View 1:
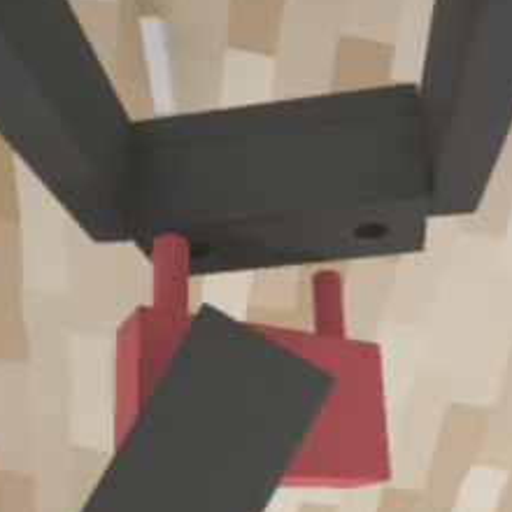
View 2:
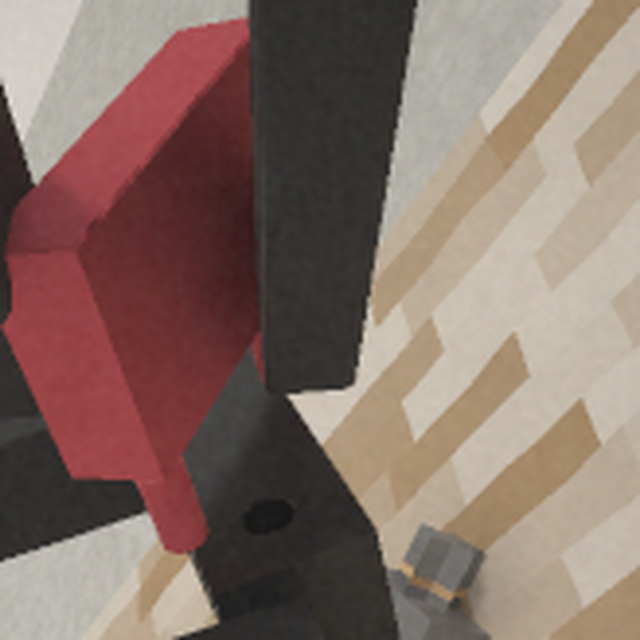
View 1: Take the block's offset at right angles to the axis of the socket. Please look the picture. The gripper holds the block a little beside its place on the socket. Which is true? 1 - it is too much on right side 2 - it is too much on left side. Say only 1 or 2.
2
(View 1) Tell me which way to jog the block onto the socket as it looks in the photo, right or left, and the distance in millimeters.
Right, 5.7 millimeters
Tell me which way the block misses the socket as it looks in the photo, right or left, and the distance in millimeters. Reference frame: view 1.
Left, 5.7 millimeters
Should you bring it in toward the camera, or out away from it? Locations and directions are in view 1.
In toward the camera
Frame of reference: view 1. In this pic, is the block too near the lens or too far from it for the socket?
Too far
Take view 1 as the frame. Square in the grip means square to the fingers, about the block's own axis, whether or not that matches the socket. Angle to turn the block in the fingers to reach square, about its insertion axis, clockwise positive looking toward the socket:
-25°
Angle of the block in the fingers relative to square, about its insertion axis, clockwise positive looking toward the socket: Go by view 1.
+25°
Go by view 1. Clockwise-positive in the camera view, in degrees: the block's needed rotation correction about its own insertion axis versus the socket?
-40°
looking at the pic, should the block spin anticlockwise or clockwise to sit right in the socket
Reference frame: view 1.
anticlockwise
